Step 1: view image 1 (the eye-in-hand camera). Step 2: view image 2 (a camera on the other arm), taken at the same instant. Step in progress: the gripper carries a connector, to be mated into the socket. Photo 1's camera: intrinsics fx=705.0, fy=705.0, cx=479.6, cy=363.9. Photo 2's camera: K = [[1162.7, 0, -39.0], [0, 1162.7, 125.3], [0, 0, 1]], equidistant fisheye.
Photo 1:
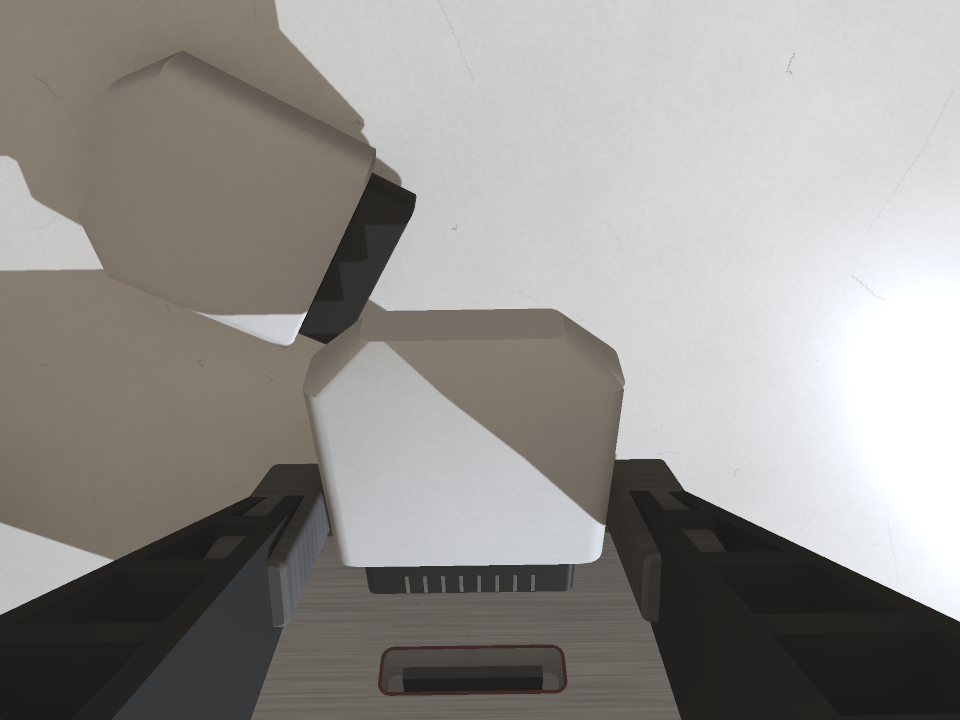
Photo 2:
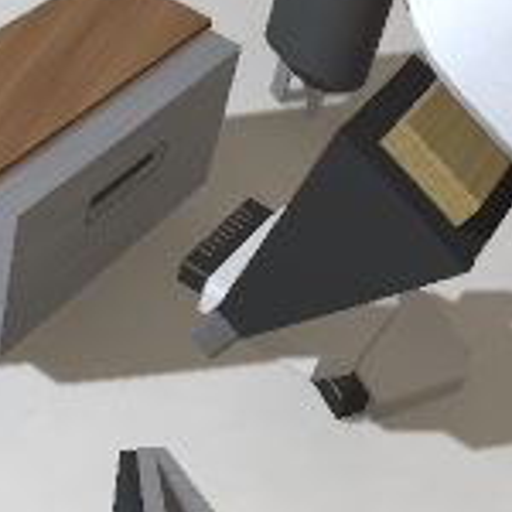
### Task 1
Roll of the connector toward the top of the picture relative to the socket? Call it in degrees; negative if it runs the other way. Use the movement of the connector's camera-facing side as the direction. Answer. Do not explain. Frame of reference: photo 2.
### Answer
0

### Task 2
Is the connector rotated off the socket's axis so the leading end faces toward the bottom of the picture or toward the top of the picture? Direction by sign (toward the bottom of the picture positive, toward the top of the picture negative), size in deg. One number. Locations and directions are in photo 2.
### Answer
0
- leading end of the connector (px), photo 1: [470, 573]
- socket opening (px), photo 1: [472, 669]
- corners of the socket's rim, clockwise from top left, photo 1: [385, 650], [560, 647], [564, 689], [380, 692]
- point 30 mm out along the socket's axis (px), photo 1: [468, 550]
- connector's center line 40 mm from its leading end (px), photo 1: [463, 345]
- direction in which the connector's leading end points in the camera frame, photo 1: [0.01, 0.81, 0.59]
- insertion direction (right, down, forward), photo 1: [0.01, 0.81, 0.59]
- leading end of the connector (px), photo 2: [214, 237]
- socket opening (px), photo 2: [126, 181]
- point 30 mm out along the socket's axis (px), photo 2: [234, 248]
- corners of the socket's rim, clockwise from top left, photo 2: [90, 201], [165, 141], [160, 164], [85, 225]
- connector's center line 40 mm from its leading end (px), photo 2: [365, 331]
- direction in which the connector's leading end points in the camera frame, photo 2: [-0.74, -0.47, 0.49]
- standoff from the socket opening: 24.8 mm
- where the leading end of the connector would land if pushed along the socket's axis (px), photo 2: [126, 182]
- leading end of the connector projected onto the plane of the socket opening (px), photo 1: [473, 669]
